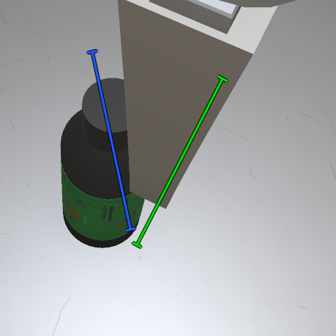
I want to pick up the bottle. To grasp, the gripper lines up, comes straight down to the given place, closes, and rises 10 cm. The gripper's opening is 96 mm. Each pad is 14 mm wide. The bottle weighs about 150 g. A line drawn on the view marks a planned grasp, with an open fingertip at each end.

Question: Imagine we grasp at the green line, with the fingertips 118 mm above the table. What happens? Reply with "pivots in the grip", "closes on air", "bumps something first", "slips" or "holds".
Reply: closes on air
